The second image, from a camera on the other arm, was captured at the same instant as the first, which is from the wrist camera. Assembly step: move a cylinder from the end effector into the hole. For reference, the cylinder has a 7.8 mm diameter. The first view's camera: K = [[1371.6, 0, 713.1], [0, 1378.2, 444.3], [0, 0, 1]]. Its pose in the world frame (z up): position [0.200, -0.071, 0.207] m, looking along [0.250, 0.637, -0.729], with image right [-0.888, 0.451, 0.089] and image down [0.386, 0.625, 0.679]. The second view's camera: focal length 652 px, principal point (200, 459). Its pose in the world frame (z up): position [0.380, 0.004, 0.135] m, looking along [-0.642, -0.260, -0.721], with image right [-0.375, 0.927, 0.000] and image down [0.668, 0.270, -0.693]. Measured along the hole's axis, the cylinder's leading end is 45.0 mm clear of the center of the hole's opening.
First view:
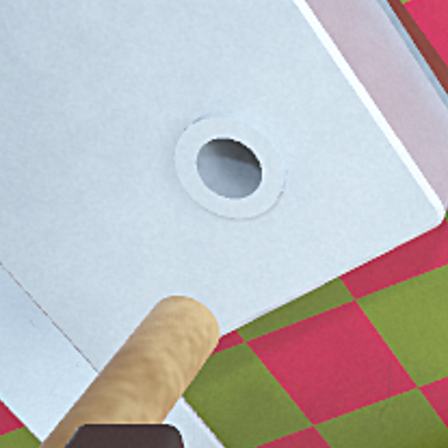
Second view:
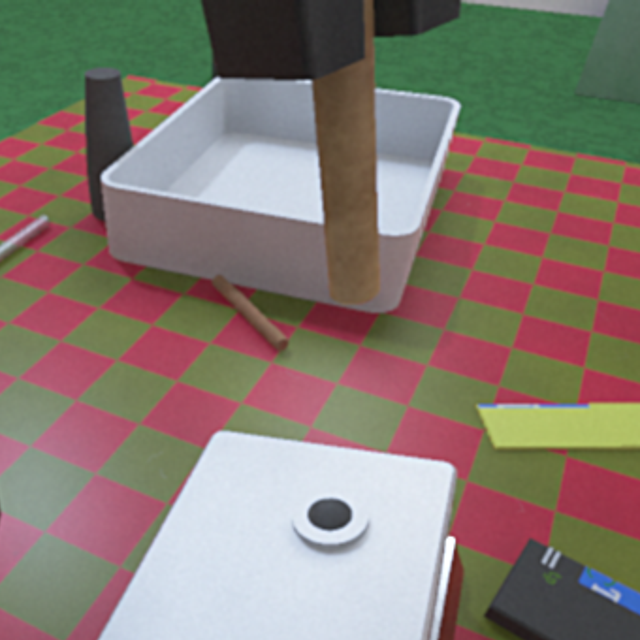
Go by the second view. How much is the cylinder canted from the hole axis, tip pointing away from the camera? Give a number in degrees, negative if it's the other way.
1
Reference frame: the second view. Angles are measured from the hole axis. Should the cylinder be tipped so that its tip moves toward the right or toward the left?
Its tip should move toward the left.
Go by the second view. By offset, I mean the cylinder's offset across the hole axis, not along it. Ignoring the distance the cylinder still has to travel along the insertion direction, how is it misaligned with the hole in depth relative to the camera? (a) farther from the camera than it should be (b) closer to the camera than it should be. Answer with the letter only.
a
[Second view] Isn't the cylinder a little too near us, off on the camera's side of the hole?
No
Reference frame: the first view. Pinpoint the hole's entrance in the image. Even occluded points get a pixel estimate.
(229, 168)
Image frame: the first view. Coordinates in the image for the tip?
(187, 324)
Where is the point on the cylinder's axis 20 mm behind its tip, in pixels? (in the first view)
(116, 416)
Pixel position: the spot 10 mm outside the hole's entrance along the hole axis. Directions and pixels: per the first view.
(208, 198)
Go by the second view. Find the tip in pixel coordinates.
(354, 294)
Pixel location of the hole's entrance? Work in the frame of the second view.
(329, 513)
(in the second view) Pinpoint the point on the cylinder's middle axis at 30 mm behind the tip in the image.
(343, 85)
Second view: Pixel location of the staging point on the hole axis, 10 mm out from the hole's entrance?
(328, 478)
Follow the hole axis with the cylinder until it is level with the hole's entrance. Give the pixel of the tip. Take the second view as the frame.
(355, 492)
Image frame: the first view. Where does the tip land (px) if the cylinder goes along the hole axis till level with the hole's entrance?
(285, 167)
